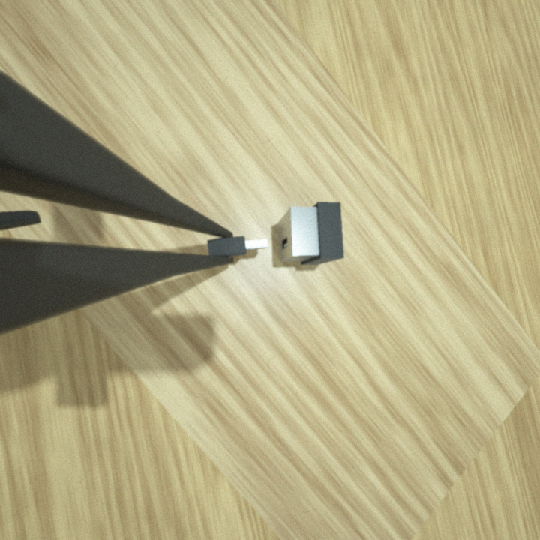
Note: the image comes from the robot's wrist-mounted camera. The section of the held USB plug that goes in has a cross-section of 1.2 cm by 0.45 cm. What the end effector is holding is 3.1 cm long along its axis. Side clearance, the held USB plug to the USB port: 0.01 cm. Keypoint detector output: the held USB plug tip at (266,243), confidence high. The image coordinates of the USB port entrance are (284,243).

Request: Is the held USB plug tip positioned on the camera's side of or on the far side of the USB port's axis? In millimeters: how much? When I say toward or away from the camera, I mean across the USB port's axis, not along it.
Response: Unclear from this view: somewhere between 6.0 mm to the camera's side and 5.0 mm to the far side. I'd look again from closer, or from another side.
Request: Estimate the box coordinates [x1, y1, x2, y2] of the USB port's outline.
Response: [282, 237, 287, 249]
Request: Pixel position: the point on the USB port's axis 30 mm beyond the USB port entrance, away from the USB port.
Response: (232,243)
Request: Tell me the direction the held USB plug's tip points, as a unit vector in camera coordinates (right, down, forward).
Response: [0.98, -0.11, 0.17]
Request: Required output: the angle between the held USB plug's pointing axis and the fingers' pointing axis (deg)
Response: 67
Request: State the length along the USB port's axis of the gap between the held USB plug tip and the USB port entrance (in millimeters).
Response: 11.7
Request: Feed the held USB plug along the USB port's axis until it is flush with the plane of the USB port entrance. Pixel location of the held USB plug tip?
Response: (286,243)
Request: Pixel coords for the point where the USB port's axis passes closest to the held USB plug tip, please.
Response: (265,243)
